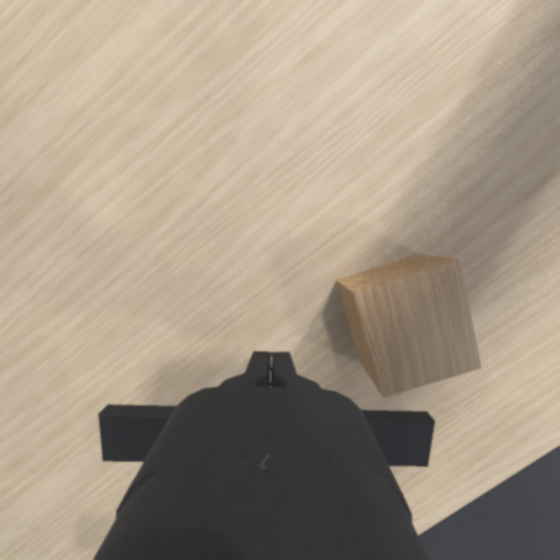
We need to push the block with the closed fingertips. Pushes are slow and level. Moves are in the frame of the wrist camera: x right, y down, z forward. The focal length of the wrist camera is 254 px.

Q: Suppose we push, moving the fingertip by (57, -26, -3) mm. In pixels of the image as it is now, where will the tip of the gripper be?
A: (379, 322)

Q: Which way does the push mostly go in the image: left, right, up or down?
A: right

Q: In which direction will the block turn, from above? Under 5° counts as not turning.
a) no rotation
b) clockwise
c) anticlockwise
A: b

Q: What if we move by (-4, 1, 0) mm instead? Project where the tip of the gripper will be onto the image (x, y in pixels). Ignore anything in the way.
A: (262, 371)

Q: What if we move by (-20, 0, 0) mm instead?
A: (233, 369)
